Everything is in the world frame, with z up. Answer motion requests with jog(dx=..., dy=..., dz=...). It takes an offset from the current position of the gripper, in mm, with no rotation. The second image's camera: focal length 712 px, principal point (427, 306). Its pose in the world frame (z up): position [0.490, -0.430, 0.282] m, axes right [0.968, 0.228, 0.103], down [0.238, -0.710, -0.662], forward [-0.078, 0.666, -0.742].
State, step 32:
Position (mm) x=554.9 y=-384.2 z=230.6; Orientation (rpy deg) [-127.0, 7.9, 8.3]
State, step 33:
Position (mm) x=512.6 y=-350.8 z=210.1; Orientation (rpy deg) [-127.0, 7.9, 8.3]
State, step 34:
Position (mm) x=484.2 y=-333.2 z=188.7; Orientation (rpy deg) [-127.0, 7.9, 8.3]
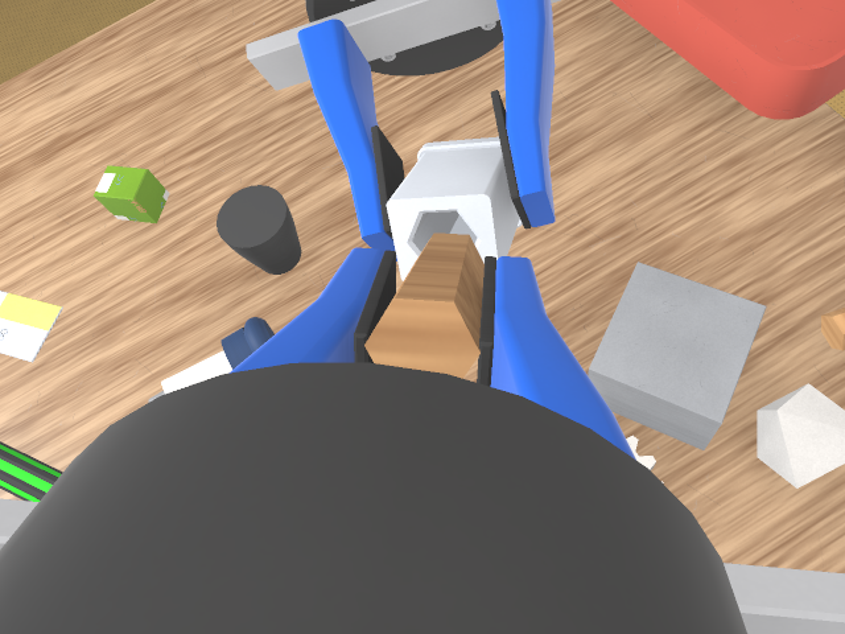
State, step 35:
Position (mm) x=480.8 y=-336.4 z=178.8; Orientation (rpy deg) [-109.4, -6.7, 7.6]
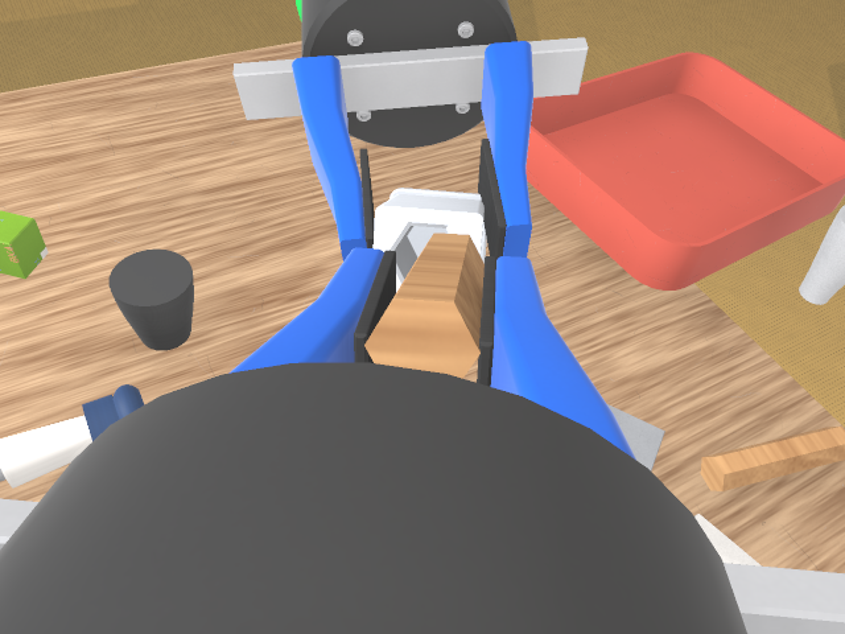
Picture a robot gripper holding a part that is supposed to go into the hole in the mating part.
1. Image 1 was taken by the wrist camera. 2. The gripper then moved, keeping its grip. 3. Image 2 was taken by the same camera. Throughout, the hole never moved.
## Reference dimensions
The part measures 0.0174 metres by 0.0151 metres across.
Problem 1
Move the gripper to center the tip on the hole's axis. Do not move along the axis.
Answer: jog(dx=-6.5, dy=-0.7, dz=-0.5)
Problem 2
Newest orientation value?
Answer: [-109.4, -6.7, 7.6]
